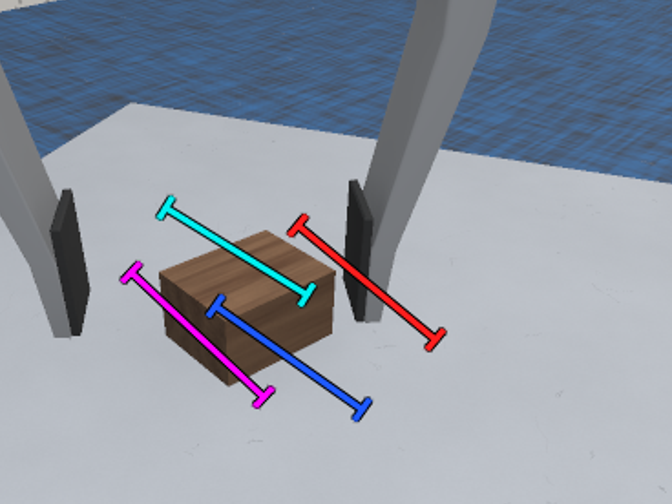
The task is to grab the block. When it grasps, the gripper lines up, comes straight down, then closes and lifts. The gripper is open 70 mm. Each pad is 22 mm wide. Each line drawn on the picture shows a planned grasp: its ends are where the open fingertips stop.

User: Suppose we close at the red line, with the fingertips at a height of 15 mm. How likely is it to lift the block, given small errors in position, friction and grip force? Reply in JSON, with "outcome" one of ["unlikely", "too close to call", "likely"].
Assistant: {"outcome": "unlikely"}
